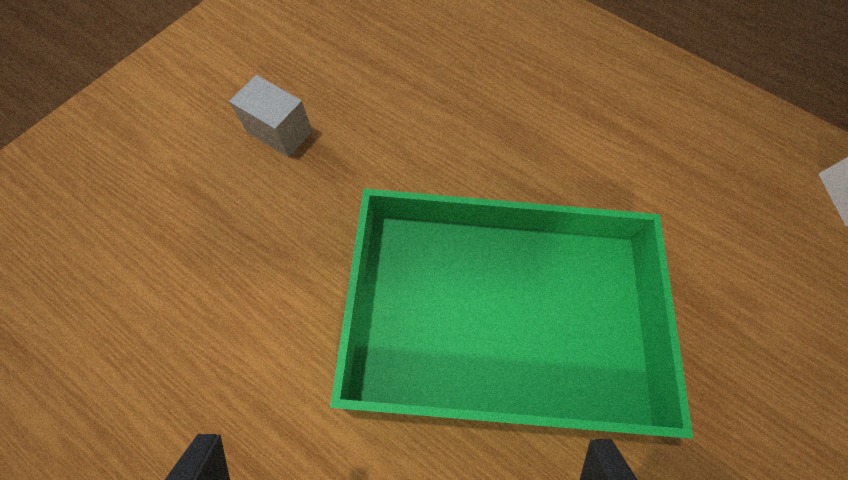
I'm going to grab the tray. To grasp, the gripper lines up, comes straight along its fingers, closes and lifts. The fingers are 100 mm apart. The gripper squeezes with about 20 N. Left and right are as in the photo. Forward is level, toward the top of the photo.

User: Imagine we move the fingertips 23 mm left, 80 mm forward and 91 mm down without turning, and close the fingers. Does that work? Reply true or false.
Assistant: true

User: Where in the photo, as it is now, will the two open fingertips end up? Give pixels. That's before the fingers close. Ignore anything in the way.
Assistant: [277, 278] and [458, 282]

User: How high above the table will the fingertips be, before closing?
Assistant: 14 mm

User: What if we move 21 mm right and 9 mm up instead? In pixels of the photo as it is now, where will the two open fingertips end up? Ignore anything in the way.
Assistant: [294, 467] and [673, 471]

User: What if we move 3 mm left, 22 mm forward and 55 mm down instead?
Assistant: [282, 388] and [518, 392]

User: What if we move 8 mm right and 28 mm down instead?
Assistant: [285, 452] and [574, 456]

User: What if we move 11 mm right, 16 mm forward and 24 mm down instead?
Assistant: [296, 402] and [581, 407]
